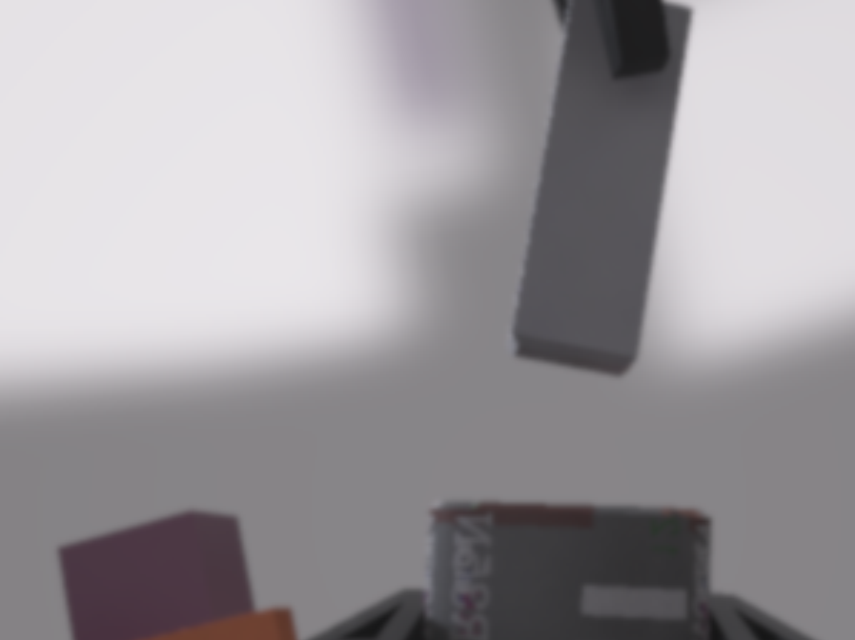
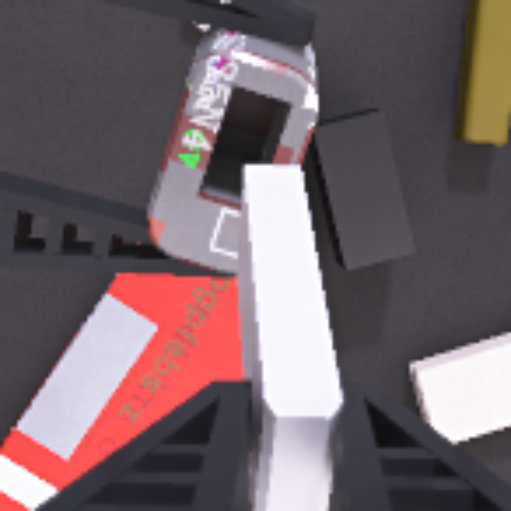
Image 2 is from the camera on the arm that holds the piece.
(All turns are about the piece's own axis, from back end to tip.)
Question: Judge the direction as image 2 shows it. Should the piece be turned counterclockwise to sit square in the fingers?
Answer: yes
